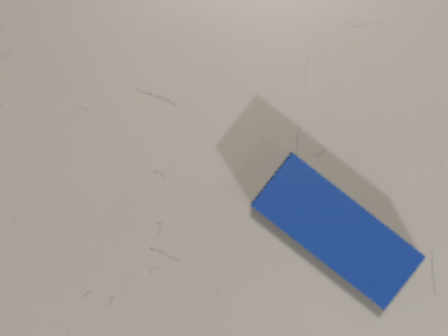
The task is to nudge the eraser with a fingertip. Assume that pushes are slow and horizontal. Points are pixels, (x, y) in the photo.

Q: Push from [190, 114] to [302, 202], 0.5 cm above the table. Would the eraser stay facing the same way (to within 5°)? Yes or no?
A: Yes
